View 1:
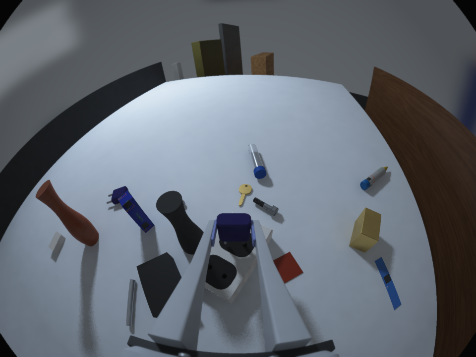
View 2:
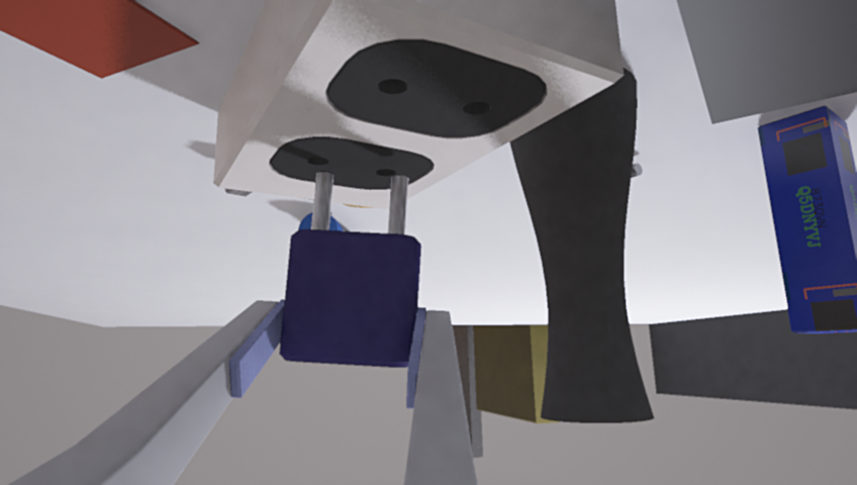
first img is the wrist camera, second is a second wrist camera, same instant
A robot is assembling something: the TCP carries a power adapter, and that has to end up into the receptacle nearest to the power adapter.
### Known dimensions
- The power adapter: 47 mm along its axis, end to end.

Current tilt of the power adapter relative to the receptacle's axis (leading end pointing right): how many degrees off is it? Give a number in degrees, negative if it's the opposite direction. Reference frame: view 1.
-5.2

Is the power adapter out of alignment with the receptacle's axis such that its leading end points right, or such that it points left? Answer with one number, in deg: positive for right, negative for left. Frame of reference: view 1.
-5.2

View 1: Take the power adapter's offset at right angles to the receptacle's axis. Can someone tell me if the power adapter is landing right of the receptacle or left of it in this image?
It's landing left of it.

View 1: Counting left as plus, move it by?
-3.7 mm

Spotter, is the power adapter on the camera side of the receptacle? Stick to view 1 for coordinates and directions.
Yes

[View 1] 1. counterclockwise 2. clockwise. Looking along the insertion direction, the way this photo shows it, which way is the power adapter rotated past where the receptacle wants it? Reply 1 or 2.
1

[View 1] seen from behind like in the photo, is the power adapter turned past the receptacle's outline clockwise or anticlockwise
anticlockwise

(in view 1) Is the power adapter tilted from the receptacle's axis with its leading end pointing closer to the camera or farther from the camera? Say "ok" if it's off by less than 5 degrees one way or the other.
ok

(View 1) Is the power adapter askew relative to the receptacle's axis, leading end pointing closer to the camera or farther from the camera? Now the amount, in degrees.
2.3 degrees closer
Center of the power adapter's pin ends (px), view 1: (234, 242)
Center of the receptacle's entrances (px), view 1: (237, 241)
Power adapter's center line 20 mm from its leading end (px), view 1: (234, 233)
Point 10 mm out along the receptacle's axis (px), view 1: (236, 237)
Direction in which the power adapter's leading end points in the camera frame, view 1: [0.00, 0.74, 0.67]
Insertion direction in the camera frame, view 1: [0.08, 0.70, 0.71]
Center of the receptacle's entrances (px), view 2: (352, 167)
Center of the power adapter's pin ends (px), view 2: (362, 174)
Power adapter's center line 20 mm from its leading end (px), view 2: (356, 252)
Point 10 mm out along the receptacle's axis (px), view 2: (352, 203)
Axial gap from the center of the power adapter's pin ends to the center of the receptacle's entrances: 0.0033 m
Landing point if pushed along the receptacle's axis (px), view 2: (362, 161)
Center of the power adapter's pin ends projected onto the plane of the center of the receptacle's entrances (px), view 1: (234, 244)
